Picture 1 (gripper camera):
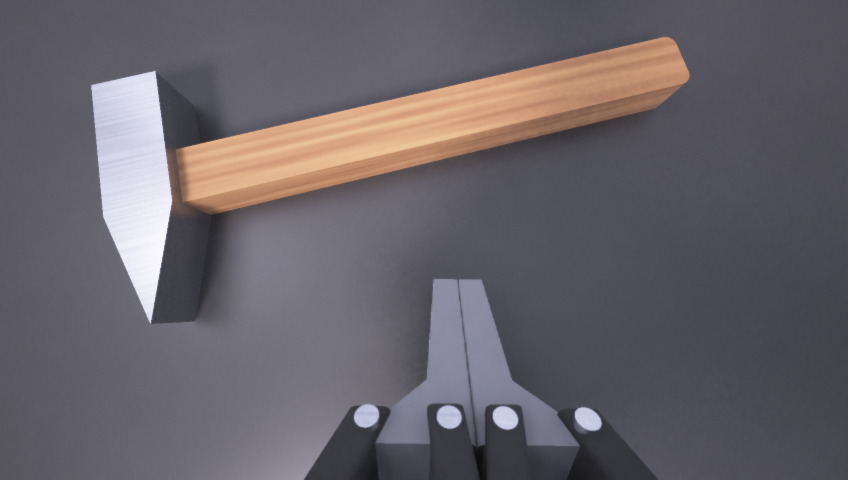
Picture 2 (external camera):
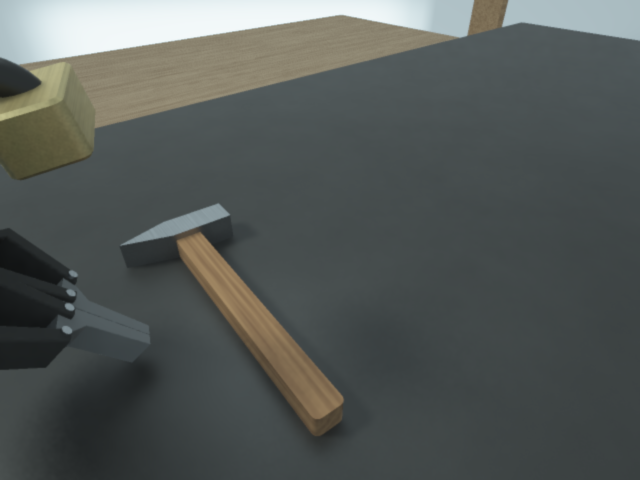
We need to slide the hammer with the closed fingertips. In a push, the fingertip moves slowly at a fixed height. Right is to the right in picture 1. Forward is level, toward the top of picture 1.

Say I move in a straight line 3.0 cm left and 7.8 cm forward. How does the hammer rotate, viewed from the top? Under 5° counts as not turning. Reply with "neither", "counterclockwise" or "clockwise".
counterclockwise

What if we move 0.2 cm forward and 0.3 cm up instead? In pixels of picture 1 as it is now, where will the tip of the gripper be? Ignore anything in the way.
(456, 293)

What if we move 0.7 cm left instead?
(434, 300)

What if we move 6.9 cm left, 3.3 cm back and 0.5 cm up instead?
(211, 422)
